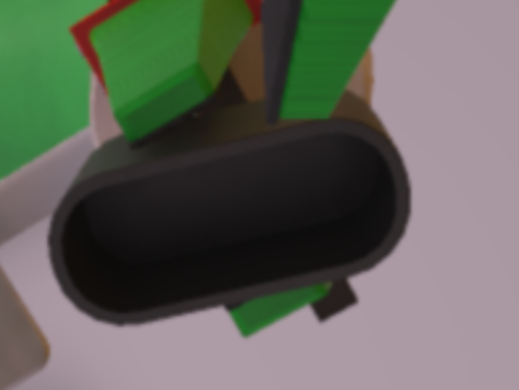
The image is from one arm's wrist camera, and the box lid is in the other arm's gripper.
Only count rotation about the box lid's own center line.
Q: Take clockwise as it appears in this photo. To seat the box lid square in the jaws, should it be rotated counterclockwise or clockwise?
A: counterclockwise
